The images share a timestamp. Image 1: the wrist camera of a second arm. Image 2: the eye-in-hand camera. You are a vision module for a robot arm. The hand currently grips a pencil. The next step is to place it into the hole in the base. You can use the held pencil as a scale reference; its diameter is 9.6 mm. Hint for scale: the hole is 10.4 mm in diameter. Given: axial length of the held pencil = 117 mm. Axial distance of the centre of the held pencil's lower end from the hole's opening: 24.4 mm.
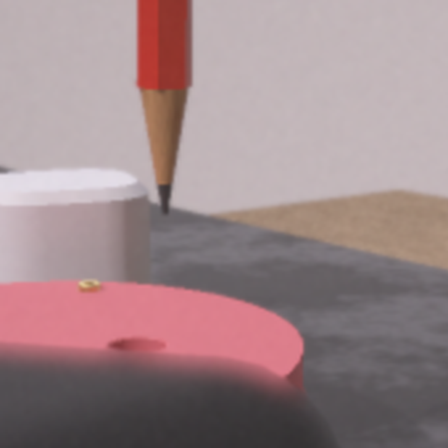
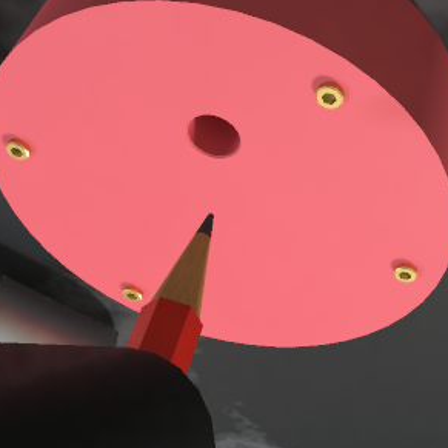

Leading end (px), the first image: [165, 214]
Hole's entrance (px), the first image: [137, 344]
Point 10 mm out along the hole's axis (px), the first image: [135, 289]
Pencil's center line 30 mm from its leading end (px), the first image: [164, 32]
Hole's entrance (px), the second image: [213, 137]
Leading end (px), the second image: [211, 215]
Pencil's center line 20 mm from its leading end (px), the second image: [174, 310]
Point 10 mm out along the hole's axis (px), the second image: [198, 173]
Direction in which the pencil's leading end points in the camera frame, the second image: [0.20, -0.75, 0.63]
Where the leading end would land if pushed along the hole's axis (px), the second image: [247, 119]
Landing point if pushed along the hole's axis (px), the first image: [168, 355]
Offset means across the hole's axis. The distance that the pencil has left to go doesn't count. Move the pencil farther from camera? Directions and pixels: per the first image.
Yes
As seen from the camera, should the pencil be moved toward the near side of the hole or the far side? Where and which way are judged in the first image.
far
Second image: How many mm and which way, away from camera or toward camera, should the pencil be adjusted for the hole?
8 mm away from the camera.
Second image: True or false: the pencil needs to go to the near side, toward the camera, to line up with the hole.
False
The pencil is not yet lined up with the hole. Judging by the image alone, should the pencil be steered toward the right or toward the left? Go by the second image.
Toward the left
